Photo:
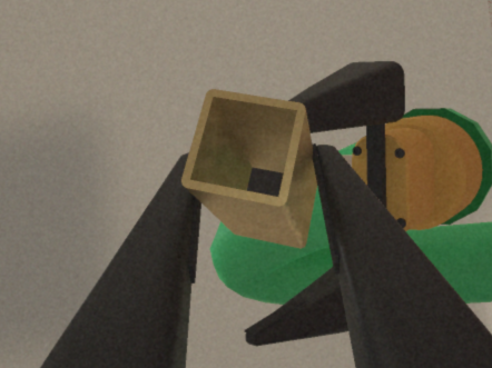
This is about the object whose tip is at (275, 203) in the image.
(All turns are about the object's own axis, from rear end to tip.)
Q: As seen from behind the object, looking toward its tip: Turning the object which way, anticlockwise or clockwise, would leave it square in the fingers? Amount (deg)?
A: Anticlockwise, 16°
